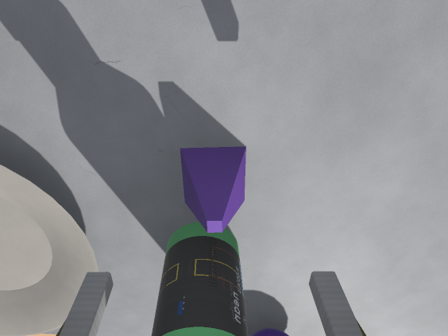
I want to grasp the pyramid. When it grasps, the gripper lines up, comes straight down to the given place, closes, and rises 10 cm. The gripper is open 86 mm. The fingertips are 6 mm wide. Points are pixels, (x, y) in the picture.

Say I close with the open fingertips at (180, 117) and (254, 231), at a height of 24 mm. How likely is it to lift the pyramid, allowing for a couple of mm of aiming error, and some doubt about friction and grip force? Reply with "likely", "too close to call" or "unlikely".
too close to call
